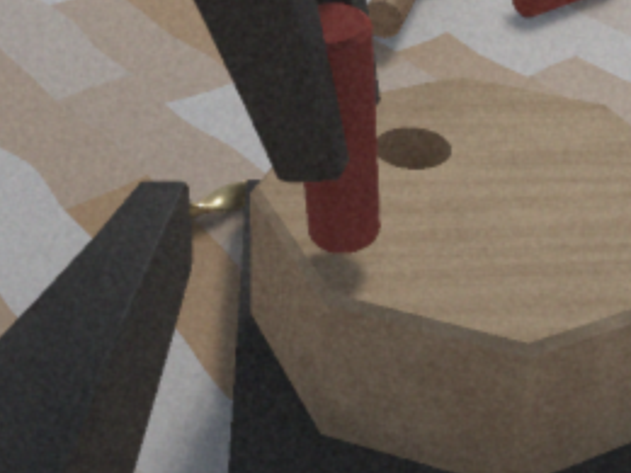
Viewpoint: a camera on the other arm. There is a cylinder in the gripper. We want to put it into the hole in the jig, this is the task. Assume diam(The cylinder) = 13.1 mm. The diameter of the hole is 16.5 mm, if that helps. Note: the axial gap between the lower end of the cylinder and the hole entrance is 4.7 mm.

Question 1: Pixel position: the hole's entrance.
(412, 147)
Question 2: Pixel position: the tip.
(344, 231)
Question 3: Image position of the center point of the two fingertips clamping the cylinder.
(333, 144)
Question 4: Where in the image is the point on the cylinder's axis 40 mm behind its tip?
(332, 51)
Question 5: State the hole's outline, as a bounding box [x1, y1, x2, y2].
[373, 127, 451, 169]
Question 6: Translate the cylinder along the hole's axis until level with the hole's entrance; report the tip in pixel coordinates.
(343, 252)
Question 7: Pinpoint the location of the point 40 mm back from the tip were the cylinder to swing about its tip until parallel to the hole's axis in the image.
(351, 33)
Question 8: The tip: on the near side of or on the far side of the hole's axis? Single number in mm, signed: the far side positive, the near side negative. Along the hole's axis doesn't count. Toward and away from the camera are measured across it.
-36.4
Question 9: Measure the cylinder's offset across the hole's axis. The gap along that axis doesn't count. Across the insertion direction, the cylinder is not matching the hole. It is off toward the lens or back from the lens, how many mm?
Toward the lens, 36.4 mm.
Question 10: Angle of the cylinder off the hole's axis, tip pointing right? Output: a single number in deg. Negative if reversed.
3.9
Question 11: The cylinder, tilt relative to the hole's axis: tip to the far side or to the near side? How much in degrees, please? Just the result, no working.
Far side, 8.3 degrees
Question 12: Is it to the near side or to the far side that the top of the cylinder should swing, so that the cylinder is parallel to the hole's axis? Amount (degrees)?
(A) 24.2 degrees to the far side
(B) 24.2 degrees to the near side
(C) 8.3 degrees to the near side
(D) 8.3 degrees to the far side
D
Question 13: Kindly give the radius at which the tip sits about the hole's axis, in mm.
38.5 mm
